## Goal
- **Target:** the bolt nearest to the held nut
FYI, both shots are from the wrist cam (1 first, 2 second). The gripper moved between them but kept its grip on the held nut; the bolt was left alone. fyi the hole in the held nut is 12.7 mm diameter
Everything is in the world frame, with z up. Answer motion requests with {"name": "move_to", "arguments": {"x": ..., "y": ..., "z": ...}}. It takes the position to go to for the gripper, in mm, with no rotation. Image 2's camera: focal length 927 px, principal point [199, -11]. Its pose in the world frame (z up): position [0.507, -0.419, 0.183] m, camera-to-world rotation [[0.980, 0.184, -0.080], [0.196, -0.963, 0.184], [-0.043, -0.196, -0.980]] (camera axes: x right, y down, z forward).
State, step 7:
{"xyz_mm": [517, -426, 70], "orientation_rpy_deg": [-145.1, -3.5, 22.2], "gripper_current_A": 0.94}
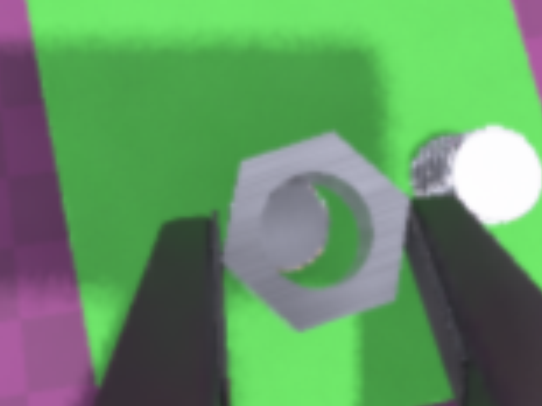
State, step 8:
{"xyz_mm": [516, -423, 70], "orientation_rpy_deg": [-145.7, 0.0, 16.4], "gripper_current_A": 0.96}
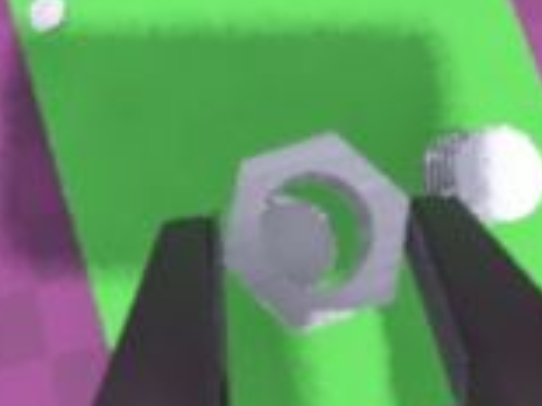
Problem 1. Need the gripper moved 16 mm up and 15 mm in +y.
{"name": "move_to", "arguments": {"x": 516, "y": -408, "z": 86}}

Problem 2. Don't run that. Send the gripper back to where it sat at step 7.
{"name": "move_to", "arguments": {"x": 517, "y": -426, "z": 70}}

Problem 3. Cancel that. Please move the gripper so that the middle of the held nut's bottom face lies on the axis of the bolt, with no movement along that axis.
{"name": "move_to", "arguments": {"x": 514, "y": -425, "z": 70}}
